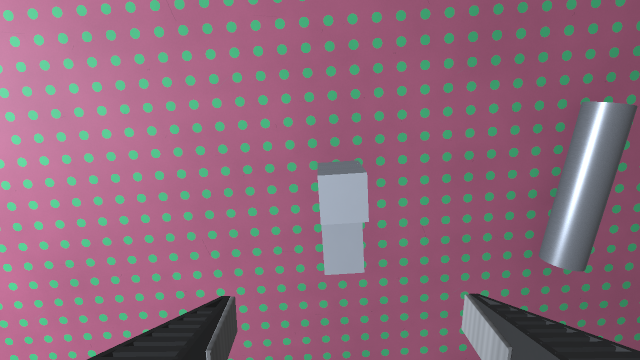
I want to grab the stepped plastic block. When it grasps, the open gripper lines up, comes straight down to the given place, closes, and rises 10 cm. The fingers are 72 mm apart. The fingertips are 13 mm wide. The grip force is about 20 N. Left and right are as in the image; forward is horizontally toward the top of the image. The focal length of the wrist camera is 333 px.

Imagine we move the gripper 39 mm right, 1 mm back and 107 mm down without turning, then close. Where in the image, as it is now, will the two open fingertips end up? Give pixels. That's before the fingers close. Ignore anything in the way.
(338, 211) and (452, 210)

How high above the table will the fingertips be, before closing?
22 mm

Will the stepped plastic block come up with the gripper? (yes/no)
no

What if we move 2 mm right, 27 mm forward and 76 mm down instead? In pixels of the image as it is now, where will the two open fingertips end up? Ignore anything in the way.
(272, 178) and (409, 177)

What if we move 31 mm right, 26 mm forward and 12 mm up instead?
(338, 254) and (606, 252)
